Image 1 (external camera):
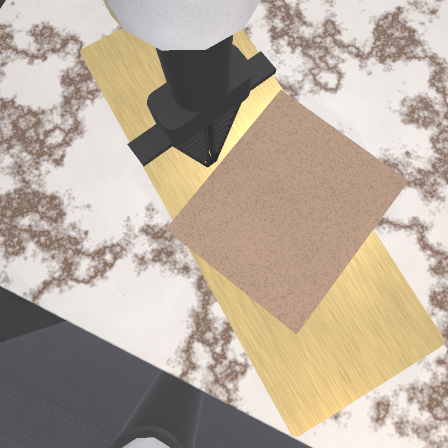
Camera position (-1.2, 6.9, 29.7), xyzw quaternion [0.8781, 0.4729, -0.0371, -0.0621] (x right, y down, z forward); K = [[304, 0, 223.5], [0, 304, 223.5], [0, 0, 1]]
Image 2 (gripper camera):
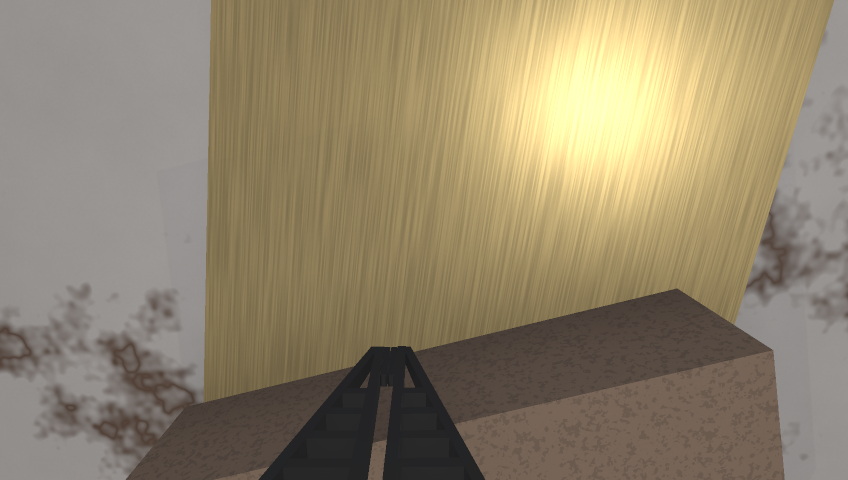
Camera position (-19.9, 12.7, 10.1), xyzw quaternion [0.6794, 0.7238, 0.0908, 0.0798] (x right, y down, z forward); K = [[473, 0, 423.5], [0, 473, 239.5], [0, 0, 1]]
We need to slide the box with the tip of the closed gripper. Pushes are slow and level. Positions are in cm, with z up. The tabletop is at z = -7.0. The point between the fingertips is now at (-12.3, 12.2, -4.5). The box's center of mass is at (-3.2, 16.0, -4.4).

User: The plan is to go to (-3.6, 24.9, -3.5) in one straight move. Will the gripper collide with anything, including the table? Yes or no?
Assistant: Yes
